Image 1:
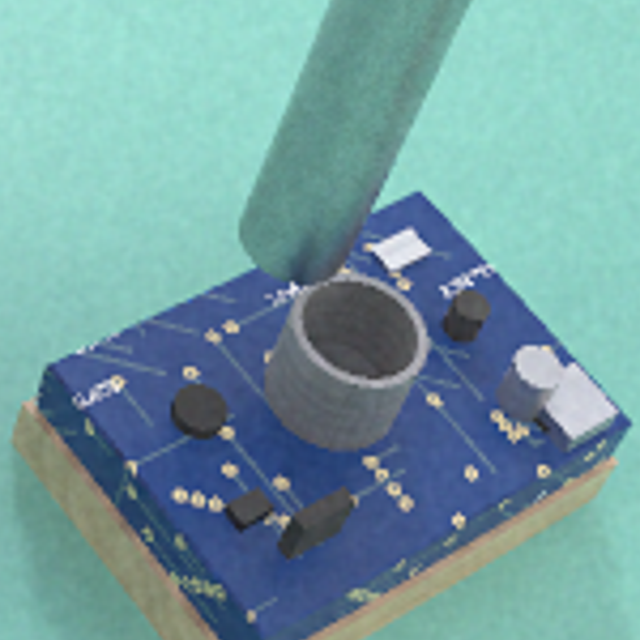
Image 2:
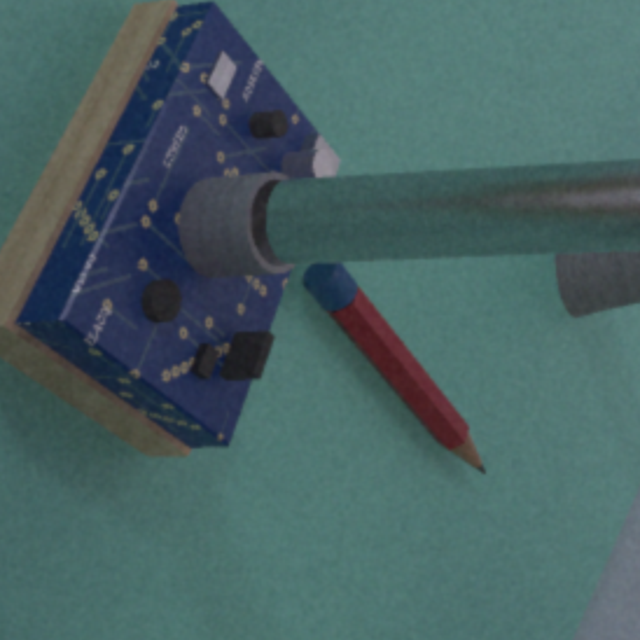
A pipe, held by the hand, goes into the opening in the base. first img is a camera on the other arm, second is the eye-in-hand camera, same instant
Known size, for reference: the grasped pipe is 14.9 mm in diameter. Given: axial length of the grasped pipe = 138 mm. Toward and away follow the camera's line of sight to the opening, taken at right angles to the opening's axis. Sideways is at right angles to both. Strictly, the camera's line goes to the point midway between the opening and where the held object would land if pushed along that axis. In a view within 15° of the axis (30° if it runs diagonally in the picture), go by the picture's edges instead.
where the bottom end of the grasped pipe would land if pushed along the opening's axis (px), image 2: (234, 226)
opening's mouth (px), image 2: (278, 222)
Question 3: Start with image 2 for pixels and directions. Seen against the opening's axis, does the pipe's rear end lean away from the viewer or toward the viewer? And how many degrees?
away, 1.5°
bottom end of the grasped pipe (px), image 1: (293, 238)
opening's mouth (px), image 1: (360, 328)
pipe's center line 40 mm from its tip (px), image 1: (390, 22)
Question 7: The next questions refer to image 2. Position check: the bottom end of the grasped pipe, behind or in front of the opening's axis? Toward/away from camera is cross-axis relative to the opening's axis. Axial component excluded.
in front
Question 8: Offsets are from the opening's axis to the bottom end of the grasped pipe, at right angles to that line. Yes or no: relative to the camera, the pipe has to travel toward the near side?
No
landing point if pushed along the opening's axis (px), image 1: (270, 295)
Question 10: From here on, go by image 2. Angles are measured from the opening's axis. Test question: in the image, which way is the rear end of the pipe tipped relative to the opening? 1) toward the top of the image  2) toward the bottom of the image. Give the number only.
2
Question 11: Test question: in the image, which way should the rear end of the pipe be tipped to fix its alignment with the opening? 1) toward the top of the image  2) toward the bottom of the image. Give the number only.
1
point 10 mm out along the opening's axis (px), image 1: (383, 280)
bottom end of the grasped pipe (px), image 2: (291, 221)
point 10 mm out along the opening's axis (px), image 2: (325, 218)
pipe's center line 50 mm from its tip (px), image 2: (563, 208)
